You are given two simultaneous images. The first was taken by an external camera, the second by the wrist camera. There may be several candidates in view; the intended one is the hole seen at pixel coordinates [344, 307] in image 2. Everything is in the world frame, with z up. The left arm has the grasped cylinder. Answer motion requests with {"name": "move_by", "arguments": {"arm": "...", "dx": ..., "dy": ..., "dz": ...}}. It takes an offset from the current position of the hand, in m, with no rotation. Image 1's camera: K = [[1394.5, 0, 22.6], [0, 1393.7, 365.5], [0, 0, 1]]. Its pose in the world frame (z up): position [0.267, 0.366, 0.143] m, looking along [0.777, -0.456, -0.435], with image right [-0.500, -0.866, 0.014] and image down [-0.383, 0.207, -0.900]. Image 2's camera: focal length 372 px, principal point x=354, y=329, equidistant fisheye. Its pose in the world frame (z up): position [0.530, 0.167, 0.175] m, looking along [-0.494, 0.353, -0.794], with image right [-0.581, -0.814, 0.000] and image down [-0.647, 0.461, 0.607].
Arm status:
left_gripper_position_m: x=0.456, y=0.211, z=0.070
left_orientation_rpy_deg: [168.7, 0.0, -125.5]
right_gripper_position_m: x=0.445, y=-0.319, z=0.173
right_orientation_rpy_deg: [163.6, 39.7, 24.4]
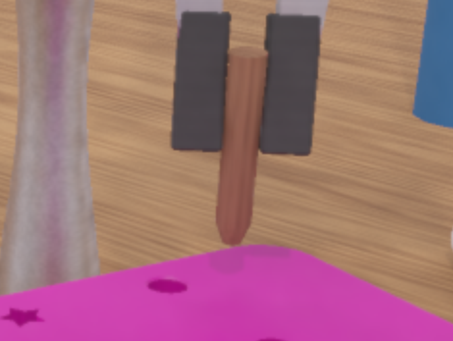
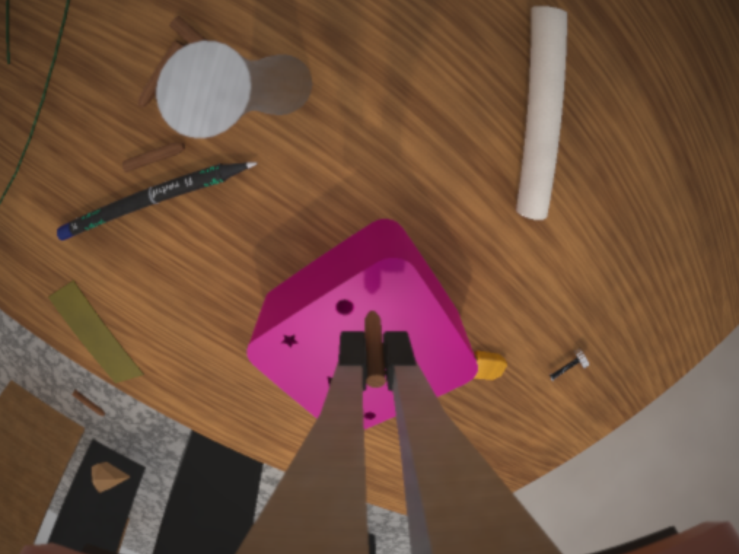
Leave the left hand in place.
{"name": "move_by", "arguments": {"arm": "left", "dx": 0.000, "dy": 0.000, "dz": 0.000}}
